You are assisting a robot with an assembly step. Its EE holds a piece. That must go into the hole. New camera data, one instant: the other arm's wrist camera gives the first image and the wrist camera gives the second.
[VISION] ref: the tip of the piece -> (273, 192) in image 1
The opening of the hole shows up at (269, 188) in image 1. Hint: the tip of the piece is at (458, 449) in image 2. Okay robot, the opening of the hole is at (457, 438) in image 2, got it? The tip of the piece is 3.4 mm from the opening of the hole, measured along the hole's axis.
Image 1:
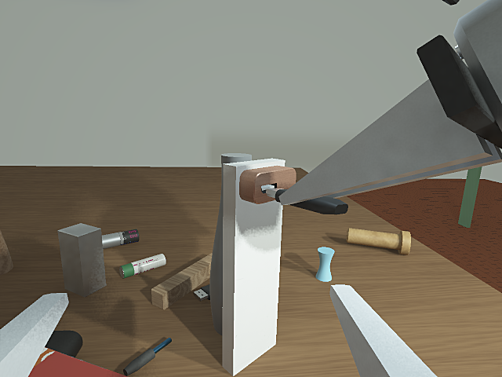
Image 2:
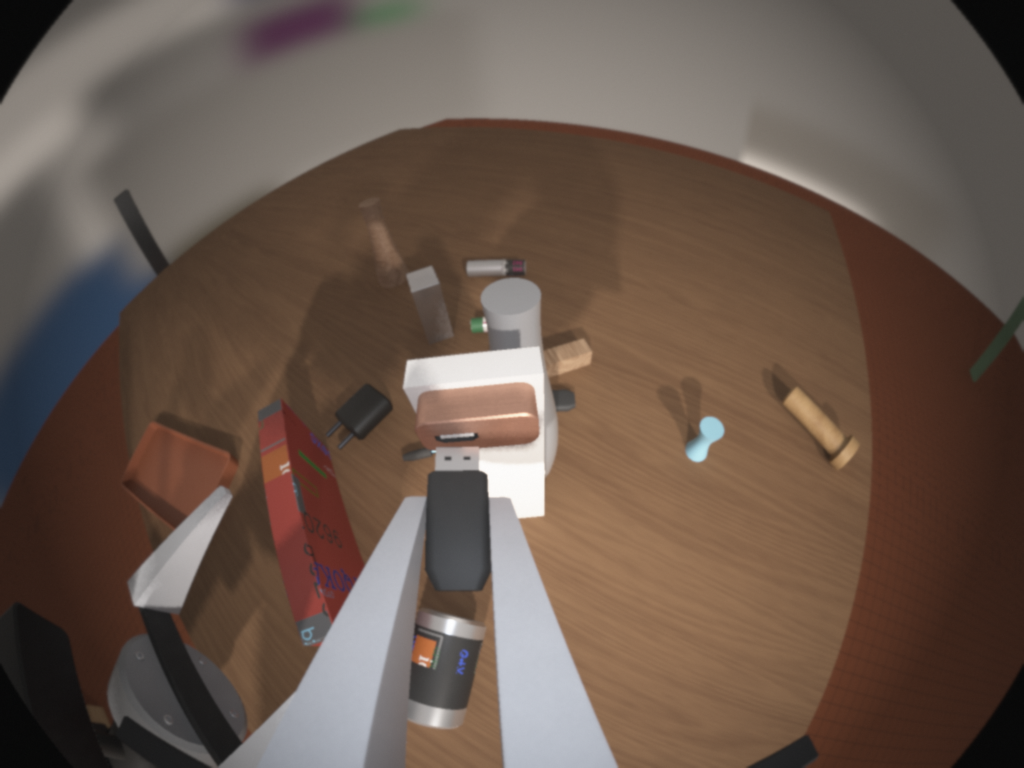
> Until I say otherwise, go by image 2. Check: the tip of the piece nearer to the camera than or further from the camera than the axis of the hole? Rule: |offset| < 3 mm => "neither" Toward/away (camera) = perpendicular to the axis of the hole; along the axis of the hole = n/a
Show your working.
Image 2: tip at (458, 449), hole at (457, 438)
Image 1: tip at (273, 192), hole at (269, 188)
Let g be the gap along the axis, d the offset away from image 2's camera, and s the offset to the right in image 2
s ≈ 0.4 mm
In image 2 it looks 3.8 mm out along the axis: 0.87 g + 0.5 d = 3.8
In image 1 it looks 1.7 mm across the axis (down is positive): 1.0 d - 0.09 s = 1.7
Solving: g = 3.4 mm, d = 1.7 mm
=> neither
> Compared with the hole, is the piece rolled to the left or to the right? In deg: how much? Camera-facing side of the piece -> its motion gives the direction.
8 degrees right
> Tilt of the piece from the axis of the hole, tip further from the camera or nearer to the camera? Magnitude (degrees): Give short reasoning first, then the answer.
If it were straight, the piece would be seen about 62° from end-on
It's seen about 62° from end-on
Its back end leans 62 - 62 = 0°
=> 0 degrees
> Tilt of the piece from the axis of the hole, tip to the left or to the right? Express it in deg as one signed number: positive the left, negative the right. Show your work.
Tip at (458, 449)
30 mm back along its center line: (457, 538)
If it were straight, that would be at (457, 538)
The difference has a component of 0.0 px to the right
At about 3.41 px/mm, that's 0.0 / 3.41 = 0.0 mm
Its back end leans asin(0.0 / 30) = 0° that way
=> 0
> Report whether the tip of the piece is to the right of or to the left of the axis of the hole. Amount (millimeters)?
0.4 mm right
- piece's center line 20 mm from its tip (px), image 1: (300, 198)
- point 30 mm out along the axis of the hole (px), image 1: (310, 198)
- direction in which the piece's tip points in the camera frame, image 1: [-0.70, -0.18, 0.69]
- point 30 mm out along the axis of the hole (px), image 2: (456, 526)
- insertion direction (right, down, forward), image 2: [-0.06, -0.78, 0.62]
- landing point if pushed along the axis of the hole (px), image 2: (458, 440)
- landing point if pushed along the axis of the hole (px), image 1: (269, 191)
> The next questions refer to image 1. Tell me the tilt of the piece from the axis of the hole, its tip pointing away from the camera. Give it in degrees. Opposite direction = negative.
0
